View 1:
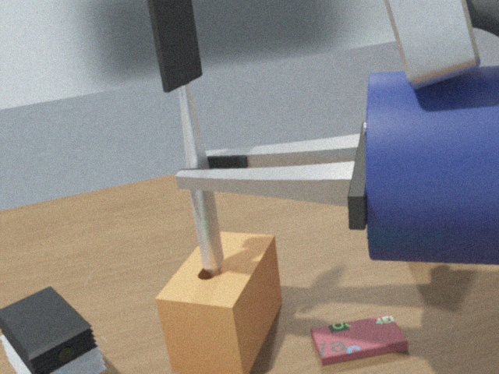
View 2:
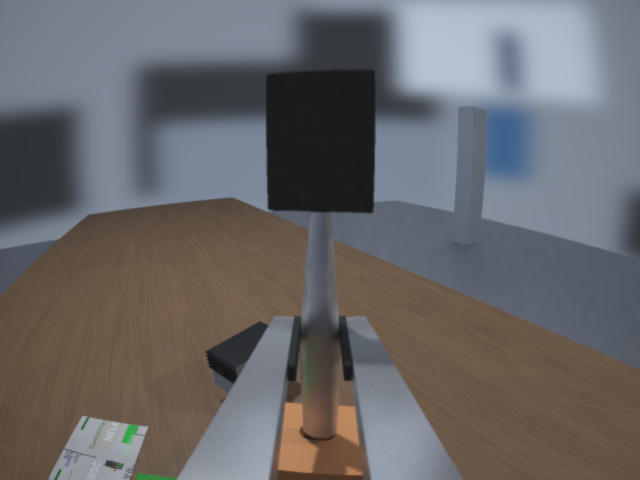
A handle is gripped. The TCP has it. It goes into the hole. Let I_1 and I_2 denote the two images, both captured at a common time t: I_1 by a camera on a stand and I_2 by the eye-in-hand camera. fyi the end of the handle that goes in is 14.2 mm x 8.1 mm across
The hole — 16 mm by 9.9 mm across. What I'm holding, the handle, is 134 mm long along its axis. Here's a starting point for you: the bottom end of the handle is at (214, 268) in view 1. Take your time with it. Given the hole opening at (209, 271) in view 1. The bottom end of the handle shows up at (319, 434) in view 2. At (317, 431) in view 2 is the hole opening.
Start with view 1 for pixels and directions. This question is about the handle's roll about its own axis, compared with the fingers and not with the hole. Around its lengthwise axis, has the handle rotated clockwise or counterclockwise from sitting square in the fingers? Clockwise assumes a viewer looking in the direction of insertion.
Clockwise

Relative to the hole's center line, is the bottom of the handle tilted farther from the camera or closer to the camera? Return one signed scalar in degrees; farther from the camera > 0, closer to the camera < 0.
0

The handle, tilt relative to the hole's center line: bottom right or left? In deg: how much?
0°

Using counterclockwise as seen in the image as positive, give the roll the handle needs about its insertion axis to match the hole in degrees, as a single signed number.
4

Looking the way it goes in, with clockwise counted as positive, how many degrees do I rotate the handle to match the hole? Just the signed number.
-4

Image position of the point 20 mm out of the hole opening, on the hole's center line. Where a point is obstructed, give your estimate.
(203, 236)

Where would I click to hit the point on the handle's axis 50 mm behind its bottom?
(199, 177)

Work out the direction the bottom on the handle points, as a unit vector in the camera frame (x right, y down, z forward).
[0.11, 0.91, 0.40]

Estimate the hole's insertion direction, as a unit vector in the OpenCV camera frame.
[0.12, 0.91, 0.39]

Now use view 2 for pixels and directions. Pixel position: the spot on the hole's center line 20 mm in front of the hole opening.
(317, 401)

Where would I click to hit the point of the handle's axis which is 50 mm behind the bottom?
(319, 342)

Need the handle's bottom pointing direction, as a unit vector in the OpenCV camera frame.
[0.00, 0.96, 0.27]

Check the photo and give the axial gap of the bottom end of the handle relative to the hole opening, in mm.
1.1 mm

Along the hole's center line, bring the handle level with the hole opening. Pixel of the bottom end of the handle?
(319, 435)

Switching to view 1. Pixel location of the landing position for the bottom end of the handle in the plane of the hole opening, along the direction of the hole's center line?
(214, 270)
